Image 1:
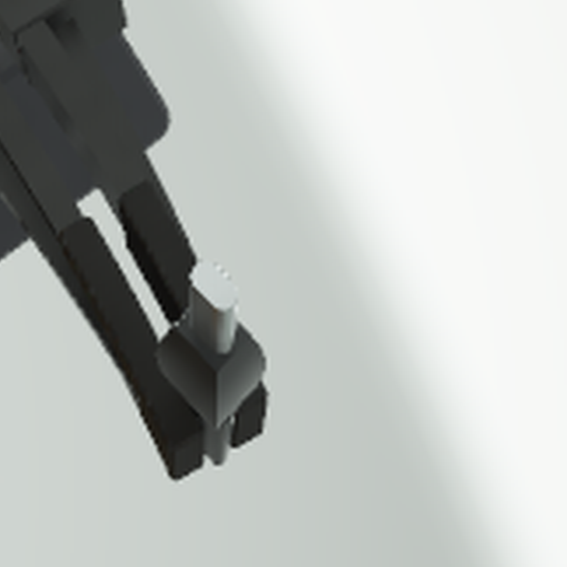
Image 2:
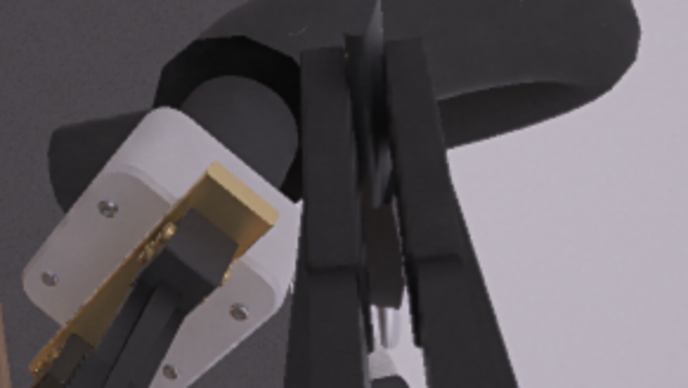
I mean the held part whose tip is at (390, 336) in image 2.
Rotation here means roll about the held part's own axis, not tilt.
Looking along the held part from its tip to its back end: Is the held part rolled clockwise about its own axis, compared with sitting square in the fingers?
no
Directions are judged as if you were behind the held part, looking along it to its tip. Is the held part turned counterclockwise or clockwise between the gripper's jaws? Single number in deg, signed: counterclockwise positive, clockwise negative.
-17
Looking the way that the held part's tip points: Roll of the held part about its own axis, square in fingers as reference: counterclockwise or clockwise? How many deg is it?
17 degrees clockwise
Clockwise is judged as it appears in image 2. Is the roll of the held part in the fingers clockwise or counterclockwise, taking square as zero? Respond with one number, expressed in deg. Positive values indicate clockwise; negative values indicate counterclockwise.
+17
